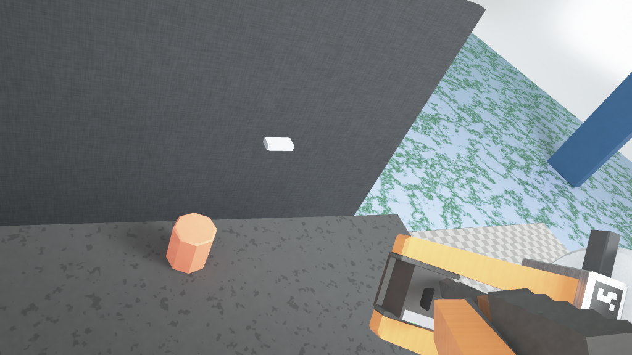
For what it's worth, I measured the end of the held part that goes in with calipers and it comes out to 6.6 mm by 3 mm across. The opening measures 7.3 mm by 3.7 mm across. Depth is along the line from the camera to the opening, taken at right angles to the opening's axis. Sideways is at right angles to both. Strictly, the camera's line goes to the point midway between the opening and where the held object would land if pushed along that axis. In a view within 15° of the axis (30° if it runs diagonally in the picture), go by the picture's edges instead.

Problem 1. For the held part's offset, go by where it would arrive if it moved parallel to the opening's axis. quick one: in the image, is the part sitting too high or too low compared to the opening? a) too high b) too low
a
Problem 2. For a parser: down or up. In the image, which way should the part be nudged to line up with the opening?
down
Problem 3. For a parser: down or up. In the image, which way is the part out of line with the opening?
up
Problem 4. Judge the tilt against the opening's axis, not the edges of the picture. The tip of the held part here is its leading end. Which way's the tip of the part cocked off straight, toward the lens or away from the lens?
Away
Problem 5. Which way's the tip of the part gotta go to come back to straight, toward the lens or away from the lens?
Toward
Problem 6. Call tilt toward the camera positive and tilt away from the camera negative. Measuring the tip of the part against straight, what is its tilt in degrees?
-10°
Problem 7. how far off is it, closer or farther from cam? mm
farther, 3.9 mm
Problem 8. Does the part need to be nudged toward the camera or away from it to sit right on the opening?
Toward it
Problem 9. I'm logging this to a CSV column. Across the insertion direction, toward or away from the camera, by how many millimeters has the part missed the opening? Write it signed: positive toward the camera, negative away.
-3.9
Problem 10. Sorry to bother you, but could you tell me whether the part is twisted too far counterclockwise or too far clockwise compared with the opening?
Counterclockwise
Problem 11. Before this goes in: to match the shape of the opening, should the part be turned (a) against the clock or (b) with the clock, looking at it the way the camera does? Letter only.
b
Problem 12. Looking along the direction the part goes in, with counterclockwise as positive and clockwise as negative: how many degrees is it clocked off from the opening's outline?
24°
